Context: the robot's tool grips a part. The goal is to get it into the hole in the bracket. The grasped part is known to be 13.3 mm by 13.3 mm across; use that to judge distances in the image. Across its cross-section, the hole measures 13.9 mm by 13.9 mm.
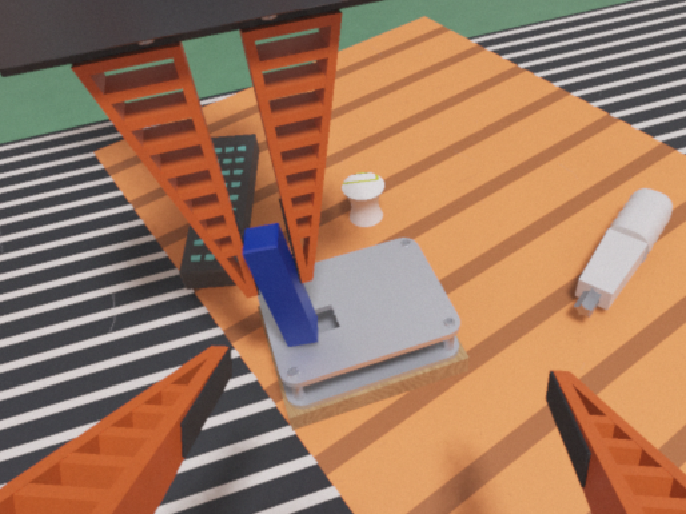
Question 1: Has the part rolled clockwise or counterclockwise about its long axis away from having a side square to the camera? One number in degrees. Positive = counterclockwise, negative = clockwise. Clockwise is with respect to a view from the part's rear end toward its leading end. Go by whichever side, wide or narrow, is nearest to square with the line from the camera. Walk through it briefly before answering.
Across its leading end, its midline runs from [290, 335] to [316, 331]
Square to the camera, that would run from [291, 339] to [315, 327]
So it's rolled about 19° clockwise
So: -19
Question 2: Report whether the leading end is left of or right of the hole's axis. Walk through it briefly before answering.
Leading end at [303, 333], hole at [321, 320]
Gap along the axis ≈ 1.6 mm
Pushed straight in, it lands at [304, 335]
Its miss has a component of 19.9 px left
Scale that way ≈ 2.27 px/mm
Offset = 19.9 / 2.27 = 8.8 mm
So: left
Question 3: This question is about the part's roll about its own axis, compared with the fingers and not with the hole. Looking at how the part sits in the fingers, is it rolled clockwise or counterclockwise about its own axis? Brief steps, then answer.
Across its leading end, its midline runs from [290, 335] to [316, 331]
Square in the fingers, that would run from [290, 338] to [316, 328]
So it's rolled about 13° clockwise
So: clockwise
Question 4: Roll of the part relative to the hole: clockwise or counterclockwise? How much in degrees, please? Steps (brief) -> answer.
Across its leading end, its midline runs from [290, 335] to [316, 331]
Matched to the hole, that would run from [291, 338] to [316, 328]
So it's rolled about 15° clockwise
So: clockwise, 15°
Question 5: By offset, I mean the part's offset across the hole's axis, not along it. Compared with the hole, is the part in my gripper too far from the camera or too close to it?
It's too close to the camera.
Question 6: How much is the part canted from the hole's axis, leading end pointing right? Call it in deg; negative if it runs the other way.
7
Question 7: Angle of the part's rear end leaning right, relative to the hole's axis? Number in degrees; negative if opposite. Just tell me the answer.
-7
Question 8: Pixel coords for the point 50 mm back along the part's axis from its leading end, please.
[268, 255]
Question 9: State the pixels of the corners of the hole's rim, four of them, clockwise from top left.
[302, 313], [331, 304], [340, 326], [310, 336]
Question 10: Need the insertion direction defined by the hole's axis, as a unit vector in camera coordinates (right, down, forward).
[0.06, 0.68, 0.73]
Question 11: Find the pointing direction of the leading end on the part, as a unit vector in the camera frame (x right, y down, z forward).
[0.18, 0.67, 0.72]
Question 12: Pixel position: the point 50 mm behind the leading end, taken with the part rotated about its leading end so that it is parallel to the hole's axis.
[284, 254]
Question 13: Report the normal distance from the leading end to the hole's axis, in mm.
10.9 mm
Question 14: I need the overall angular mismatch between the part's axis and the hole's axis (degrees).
7°
